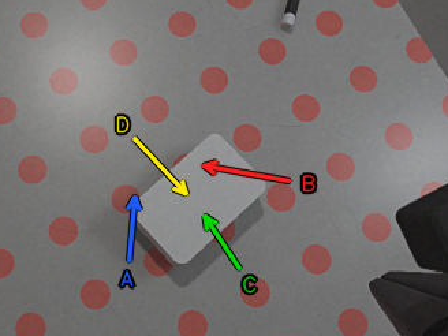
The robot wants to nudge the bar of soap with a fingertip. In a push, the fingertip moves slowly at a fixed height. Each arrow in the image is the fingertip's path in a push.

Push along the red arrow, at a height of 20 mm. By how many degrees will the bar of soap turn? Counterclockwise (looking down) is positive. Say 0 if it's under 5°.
26
